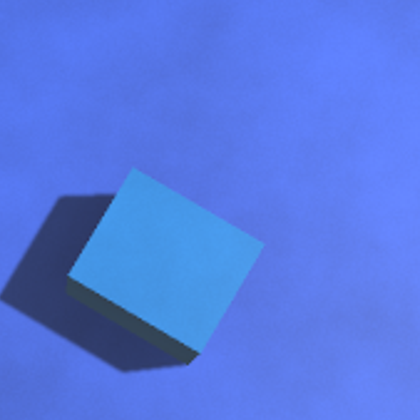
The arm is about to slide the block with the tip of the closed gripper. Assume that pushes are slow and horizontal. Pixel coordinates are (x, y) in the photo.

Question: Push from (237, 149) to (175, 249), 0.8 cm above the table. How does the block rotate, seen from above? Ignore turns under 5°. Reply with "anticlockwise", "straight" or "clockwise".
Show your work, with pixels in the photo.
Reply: In the photo, it goes mostly down.
The center of mass is at (161, 269). Projected to the push's height, it's at (159, 273).
The push's line passes through the center of mass.
Pushing down, through the center of mass, slides it with almost no turn.
Answer: straight
